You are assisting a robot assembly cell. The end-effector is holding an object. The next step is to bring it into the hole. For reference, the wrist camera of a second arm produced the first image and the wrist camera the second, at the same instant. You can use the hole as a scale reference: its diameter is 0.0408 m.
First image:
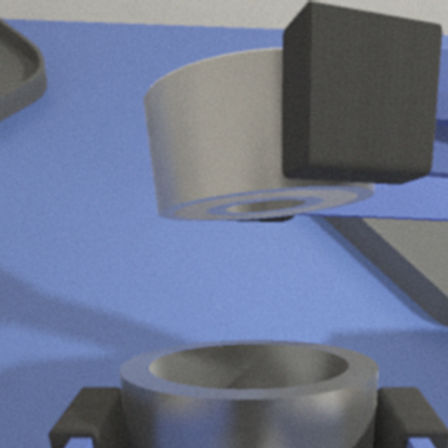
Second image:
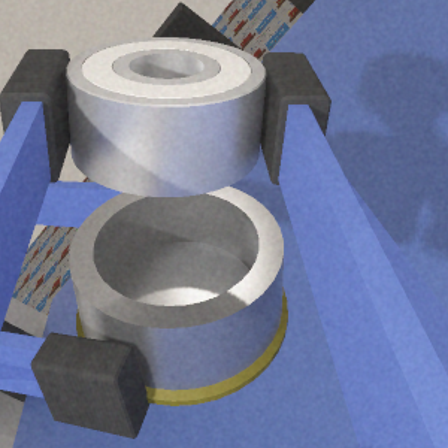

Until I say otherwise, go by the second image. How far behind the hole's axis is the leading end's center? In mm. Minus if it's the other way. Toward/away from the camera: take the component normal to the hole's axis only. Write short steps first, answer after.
The second image: leading end at [165, 145], hole at [175, 240]
The first image: leading end at [265, 206], hole at [249, 362]
Let g be the gap along the axis, d the offset away from the second image's camera, and s the offset to the right in the second image
s ≈ -0.4 mm
In the second image it looks 20.1 mm out along the axis: 0.76 g + 0.66 d = 20.1
In the first image it looks 29.1 mm out along the axis: 0.98 g - 0.08 d + 0.21 s = 29.1
Solving: g = 29.5 mm, d = -3.5 mm
Final answer: -3.5

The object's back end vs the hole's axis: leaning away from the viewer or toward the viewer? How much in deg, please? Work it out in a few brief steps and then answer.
If it were straight, the object would be seen about 59° from end-on
It's seen about 62° from end-on
Its back end leans 62 - 59 = 3° away from the viewer, so its leading end points toward the viewer
Final answer: away, 3 degrees

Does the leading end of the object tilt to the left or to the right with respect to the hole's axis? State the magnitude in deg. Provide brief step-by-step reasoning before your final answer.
Leading end at [165, 145]
10 mm back along its center line: [166, 102]
If it were straight, that would be at [161, 103]
The difference has a component of 4.4 px to the right
At about 4.81 px/mm, that's 4.4 / 4.81 = 0.9 mm
Its back end leans asin(0.9 / 10) = 5° that way, so its leading end points to the left
Final answer: left, 5 degrees
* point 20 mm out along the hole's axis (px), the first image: [248, 261]
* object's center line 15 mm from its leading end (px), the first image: [258, 116]
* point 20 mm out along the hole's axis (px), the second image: [169, 173]
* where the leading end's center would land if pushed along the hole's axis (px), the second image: [175, 250]
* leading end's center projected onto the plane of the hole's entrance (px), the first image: [264, 361]

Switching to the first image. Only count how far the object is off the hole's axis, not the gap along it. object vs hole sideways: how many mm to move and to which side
3.3 mm, left
